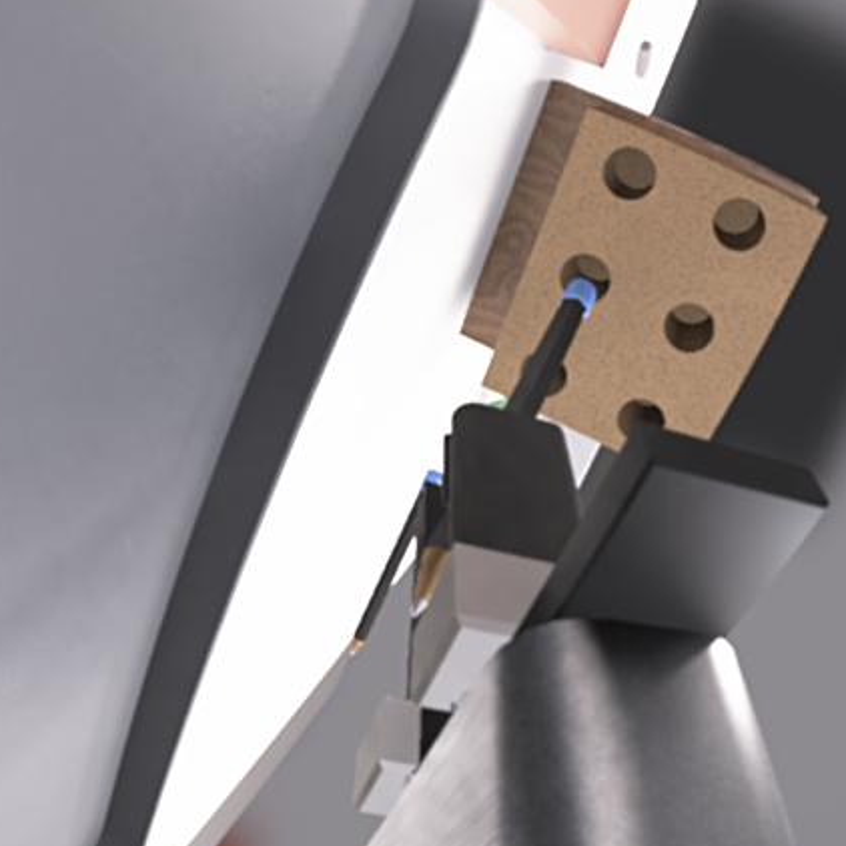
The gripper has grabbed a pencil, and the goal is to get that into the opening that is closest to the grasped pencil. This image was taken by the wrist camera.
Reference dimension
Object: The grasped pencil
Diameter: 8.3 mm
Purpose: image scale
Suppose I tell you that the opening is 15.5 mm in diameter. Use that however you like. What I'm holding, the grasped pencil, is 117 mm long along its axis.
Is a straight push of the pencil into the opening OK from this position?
No. Tilt the pencil's back end 2.5° to the right and 11.7° toward the top of the picture, pivoting on its leading end. Then slide it straight in.
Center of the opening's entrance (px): (585, 279)
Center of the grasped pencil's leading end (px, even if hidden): (582, 290)
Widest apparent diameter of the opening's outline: 52 px
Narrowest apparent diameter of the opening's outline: 49 px
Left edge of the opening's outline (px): (559, 276)
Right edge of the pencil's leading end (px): (593, 291)
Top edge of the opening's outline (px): (586, 253)
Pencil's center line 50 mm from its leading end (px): (533, 387)
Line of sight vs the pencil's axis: 29.8°
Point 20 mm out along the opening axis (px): (572, 297)
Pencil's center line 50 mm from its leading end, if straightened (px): (543, 349)
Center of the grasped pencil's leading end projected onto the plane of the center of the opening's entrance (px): (586, 283)
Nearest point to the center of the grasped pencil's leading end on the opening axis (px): (580, 285)
